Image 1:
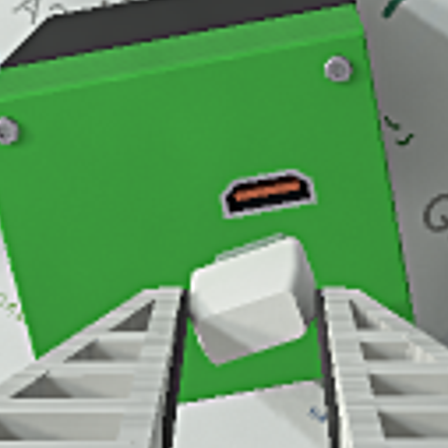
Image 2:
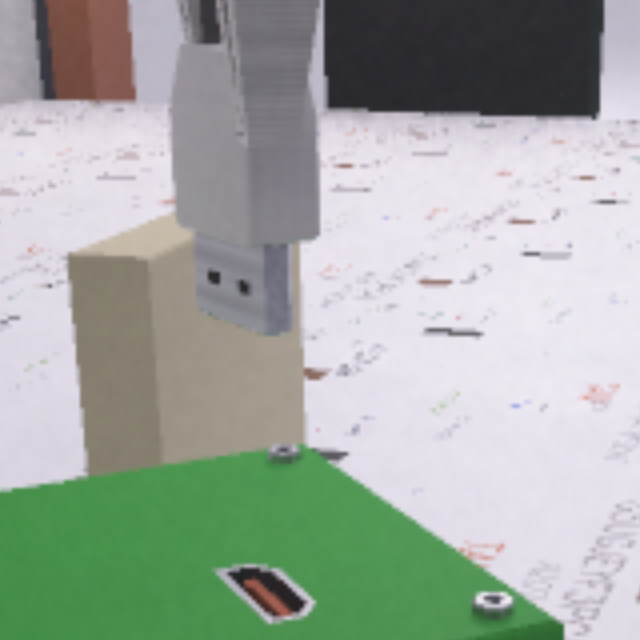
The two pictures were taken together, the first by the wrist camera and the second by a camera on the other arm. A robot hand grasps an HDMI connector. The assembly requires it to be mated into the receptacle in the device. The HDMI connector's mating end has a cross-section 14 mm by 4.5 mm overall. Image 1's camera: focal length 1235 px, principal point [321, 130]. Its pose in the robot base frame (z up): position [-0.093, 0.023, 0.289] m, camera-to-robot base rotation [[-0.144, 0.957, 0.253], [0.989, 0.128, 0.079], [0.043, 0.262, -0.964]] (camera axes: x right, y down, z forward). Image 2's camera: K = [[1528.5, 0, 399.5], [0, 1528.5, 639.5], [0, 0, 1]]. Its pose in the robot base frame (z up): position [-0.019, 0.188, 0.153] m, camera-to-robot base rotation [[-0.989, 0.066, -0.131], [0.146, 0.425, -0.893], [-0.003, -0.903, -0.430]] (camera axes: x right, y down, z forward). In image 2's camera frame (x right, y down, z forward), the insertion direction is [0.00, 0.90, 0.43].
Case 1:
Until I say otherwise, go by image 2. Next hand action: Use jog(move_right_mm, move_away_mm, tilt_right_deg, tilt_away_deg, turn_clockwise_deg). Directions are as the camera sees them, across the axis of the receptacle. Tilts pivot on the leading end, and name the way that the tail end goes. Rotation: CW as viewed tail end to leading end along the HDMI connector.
jog(0.7, -1.8, 0, -1, 9)
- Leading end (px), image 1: [254, 256]
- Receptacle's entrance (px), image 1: [267, 192]
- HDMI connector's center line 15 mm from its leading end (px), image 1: [252, 294]
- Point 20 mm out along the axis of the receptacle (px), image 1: [267, 232]
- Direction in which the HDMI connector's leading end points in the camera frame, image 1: [-0.03, -0.25, 0.97]
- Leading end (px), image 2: [249, 321]
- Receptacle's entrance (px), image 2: [268, 590]
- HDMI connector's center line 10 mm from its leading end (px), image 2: [246, 222]
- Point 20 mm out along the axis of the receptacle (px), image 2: [261, 416]
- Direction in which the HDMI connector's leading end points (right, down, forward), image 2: [0.00, 0.91, 0.42]
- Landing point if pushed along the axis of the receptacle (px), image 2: [261, 584]
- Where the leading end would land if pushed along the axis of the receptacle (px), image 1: [256, 194]
